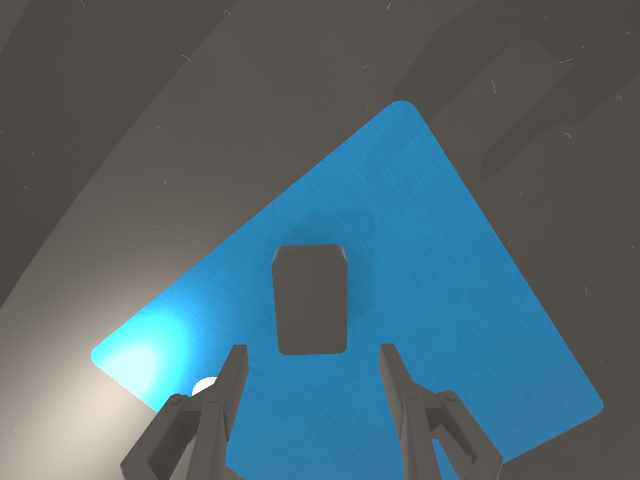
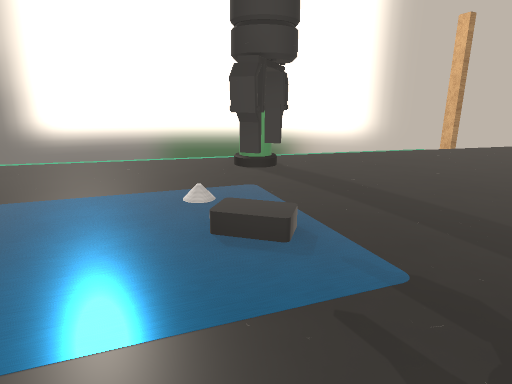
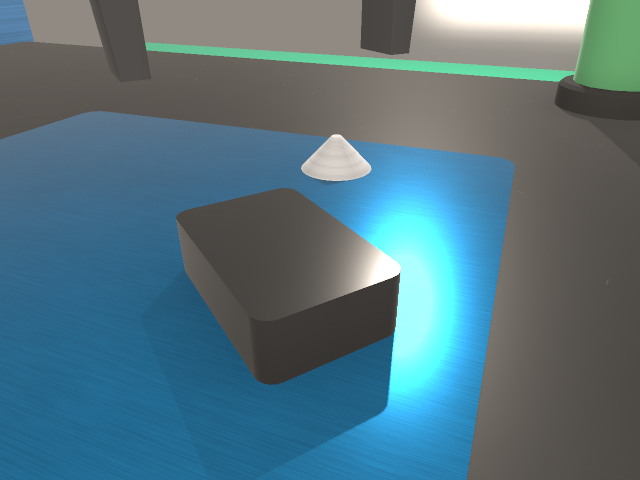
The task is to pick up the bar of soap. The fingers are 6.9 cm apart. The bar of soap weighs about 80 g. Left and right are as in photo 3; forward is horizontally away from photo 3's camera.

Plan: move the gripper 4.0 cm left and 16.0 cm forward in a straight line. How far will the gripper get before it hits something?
All the way
